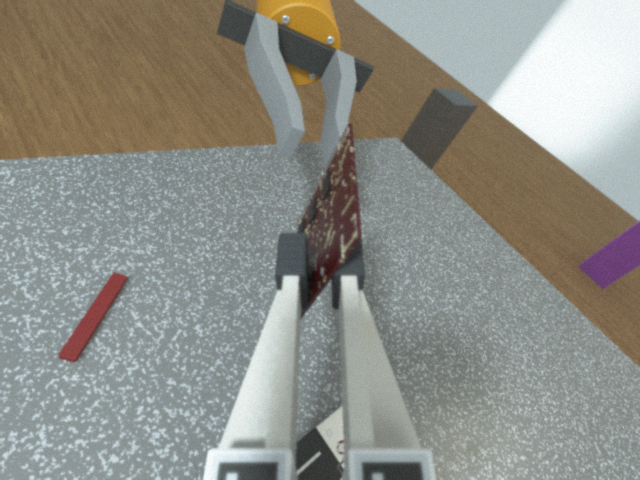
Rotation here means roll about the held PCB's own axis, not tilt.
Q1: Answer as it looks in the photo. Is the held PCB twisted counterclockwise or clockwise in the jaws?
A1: Clockwise
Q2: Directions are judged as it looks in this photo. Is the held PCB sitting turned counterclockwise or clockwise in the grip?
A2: Clockwise
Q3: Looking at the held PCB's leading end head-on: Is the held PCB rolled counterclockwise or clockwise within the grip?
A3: Counterclockwise
